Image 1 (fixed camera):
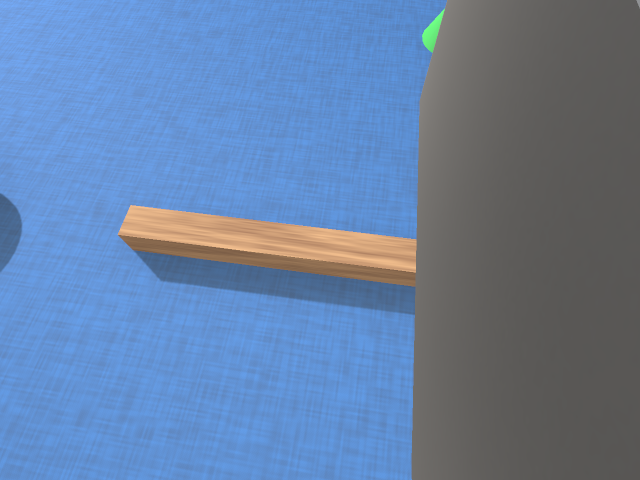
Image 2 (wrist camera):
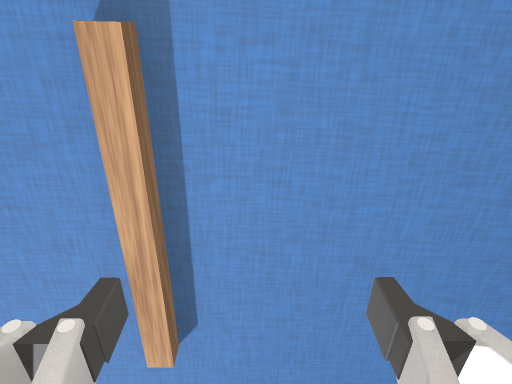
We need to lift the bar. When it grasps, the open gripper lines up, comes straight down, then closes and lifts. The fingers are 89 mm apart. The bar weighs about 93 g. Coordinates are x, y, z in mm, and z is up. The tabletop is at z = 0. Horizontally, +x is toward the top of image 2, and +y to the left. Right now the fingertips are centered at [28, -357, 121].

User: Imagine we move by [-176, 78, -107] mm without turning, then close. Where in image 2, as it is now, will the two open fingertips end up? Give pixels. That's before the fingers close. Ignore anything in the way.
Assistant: [116, 350] and [214, 349]

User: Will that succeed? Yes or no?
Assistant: Yes
